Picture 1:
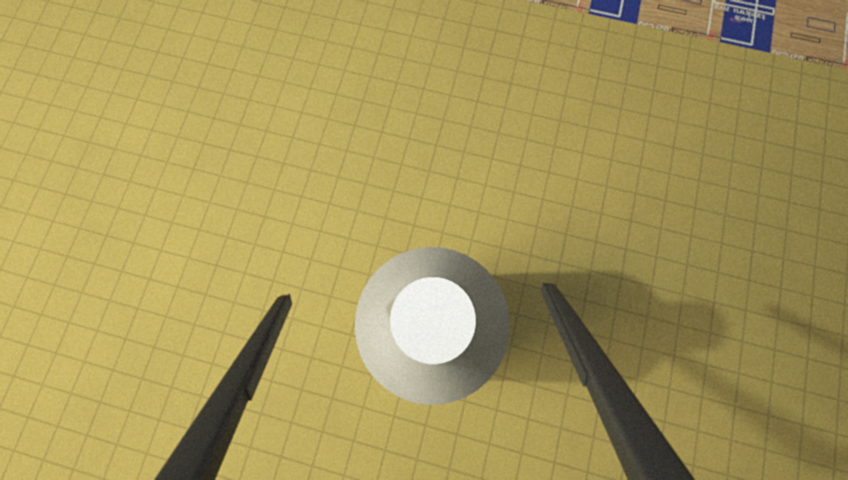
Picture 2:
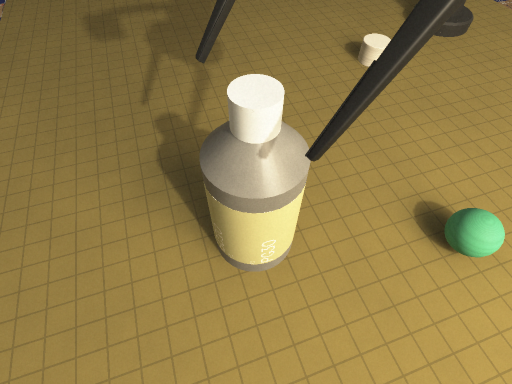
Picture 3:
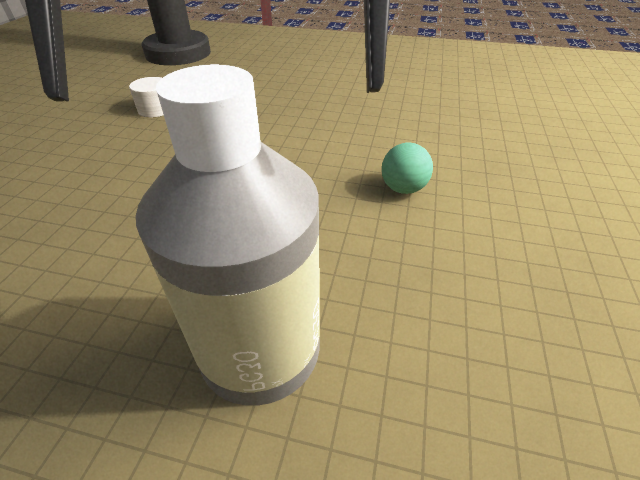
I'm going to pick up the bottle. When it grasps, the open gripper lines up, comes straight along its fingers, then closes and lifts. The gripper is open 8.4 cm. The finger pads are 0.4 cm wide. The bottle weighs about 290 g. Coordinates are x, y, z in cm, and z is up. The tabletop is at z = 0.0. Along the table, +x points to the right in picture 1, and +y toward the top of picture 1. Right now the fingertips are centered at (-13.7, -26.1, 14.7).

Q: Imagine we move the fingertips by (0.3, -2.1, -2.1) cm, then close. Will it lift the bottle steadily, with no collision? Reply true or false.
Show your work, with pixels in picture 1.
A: Open fingertips: (313, 360) and (539, 350)
Their height above the table: 12.6 cm
Way in: clear.
The fingers overlap it by 0.4 cm from their tips.
They meet a corner or a slope.
That's too steep for friction to hold.
Answer: false
